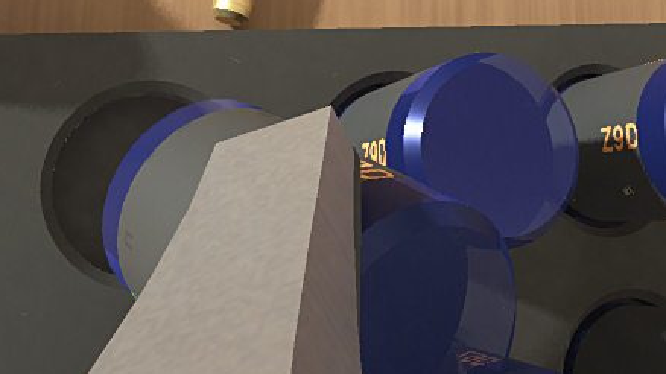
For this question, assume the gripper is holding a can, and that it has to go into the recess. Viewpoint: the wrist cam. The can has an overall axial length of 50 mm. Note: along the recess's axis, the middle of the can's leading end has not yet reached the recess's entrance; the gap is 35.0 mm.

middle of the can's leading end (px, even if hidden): [202, 201]
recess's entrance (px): [151, 183]
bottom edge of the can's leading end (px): [183, 291]
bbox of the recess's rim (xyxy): [52, 90, 244, 281]
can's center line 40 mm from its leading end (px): [365, 316]
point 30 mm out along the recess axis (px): [174, 175]
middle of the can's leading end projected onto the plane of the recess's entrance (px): [170, 205]
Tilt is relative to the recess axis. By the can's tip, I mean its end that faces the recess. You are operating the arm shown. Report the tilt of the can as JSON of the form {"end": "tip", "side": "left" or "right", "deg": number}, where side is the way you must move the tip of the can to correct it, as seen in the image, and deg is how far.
{"end": "tip", "side": "right", "deg": 19}
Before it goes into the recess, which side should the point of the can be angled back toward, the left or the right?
It should be angled back toward the right.
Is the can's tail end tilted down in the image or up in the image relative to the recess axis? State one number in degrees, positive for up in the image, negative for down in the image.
-20
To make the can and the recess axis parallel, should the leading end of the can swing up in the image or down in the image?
down
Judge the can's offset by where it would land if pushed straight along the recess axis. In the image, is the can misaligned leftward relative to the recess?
No
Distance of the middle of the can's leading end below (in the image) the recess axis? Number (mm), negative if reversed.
4.0
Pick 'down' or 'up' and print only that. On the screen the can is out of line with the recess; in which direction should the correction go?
up
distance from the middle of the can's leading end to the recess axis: 5.4 mm
